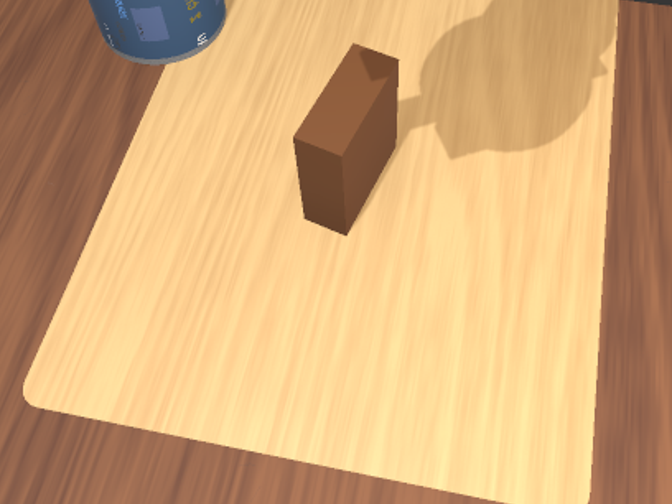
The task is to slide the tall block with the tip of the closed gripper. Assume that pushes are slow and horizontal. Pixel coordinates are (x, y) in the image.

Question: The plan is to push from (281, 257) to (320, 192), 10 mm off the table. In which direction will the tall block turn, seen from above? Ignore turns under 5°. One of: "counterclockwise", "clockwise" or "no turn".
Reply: clockwise
